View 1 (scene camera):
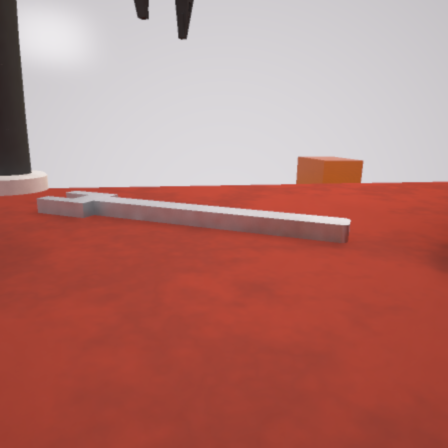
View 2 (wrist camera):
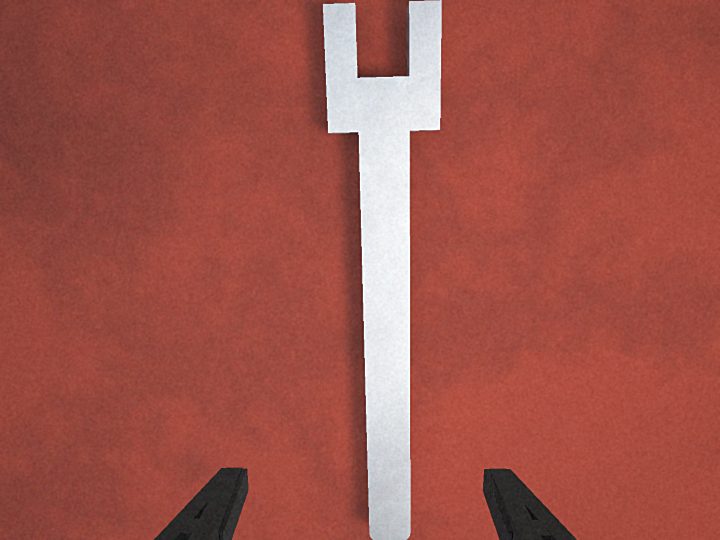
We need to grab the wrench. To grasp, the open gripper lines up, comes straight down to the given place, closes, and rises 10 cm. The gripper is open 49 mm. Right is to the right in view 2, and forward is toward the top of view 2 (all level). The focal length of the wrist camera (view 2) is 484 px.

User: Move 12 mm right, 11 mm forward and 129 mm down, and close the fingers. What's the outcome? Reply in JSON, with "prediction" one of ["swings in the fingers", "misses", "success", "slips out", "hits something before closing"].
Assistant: {"prediction": "misses"}

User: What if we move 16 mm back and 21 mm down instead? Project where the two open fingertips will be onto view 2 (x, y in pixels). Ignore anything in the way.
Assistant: (270, 479) and (460, 480)

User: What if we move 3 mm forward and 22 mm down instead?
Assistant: (267, 411) and (463, 411)

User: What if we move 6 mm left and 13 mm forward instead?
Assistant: (215, 424) and (458, 424)

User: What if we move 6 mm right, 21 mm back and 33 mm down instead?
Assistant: (300, 463) and (472, 464)

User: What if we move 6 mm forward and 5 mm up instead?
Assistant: (240, 470) and (490, 471)

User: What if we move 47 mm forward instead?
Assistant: (233, 259) and (498, 259)
